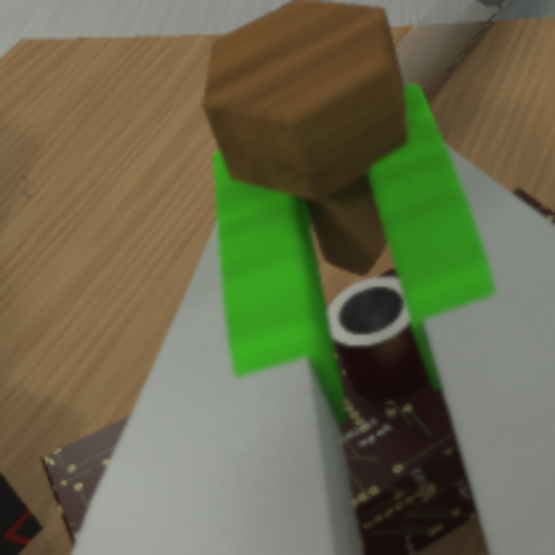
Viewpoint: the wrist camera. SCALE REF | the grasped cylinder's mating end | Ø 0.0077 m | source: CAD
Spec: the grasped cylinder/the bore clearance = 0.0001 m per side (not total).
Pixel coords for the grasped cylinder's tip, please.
(362, 270)
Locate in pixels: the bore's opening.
(370, 310)
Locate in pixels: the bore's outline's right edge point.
(402, 297)
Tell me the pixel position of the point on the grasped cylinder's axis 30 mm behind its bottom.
(299, 67)
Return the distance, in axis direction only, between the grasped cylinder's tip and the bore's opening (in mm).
6.2 mm
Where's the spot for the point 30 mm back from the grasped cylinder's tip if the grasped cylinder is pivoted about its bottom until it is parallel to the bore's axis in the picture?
(280, 58)
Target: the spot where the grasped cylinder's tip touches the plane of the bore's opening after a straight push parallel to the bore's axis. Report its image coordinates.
(377, 307)
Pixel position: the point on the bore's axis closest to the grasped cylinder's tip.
(356, 273)
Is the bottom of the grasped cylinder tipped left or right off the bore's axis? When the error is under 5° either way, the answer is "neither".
neither
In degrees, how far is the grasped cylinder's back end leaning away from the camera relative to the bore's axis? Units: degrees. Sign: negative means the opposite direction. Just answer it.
-6
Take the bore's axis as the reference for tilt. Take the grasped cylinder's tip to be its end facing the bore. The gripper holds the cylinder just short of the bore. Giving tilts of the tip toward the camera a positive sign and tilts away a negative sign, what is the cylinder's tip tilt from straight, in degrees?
-6°
